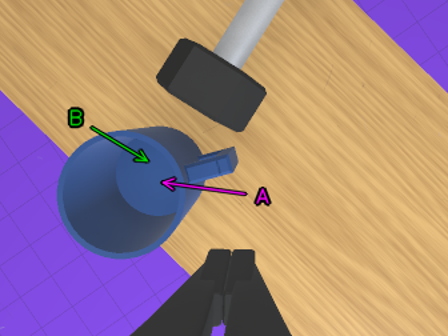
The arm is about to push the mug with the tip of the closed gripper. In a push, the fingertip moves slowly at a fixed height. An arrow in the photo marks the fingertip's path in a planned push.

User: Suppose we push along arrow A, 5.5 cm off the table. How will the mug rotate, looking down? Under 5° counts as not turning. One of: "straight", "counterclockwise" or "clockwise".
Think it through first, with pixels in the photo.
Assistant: The push goes from (245, 194) to (163, 182).
In the photo, it goes mostly left.
The center of mass is at (154, 178). Projected to the push's height, it's at (149, 181).
The push's line passes through the center of mass.
Pushing left, through the center of mass, slides it with almost no turn.
Answer: straight
